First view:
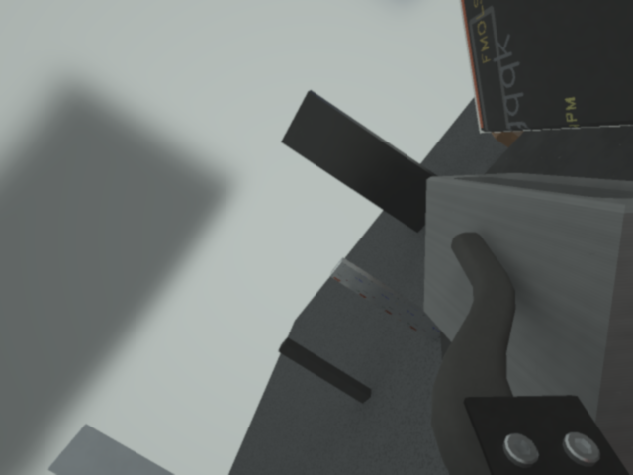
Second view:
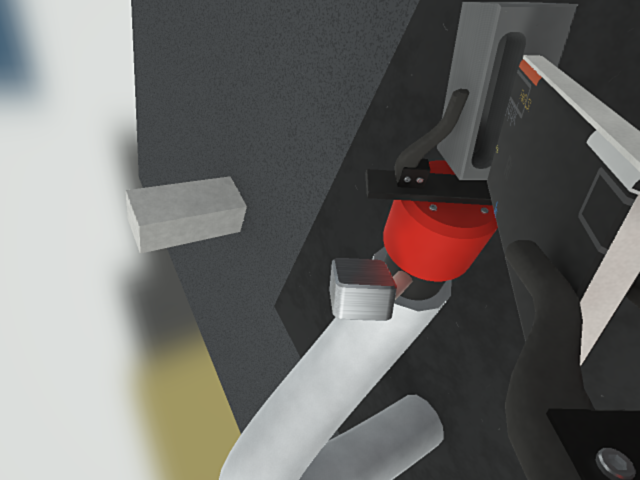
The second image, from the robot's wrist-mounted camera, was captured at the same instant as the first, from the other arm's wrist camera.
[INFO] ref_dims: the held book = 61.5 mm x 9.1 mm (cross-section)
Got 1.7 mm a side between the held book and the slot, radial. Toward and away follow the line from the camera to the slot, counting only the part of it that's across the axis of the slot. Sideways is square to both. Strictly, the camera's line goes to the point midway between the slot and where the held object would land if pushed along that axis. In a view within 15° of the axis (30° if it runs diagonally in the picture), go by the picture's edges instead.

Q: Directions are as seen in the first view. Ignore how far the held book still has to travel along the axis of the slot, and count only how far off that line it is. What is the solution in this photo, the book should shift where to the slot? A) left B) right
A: A
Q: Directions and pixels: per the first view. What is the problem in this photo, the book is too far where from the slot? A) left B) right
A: B
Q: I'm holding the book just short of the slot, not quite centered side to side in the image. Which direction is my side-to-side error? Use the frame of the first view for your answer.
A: Rightward.
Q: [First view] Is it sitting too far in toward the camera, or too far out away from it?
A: Too far in toward the camera
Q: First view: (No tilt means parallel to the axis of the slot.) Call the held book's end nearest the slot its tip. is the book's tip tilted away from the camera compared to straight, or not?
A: yes
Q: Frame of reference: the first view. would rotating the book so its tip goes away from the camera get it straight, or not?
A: no
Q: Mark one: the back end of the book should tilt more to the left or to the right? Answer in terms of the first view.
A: right
